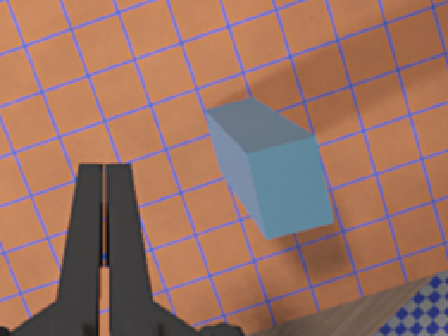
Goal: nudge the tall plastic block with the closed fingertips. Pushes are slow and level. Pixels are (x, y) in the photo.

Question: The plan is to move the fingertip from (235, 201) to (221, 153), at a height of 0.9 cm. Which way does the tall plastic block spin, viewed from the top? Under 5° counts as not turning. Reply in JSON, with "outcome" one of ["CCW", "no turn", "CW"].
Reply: {"outcome": "CW"}
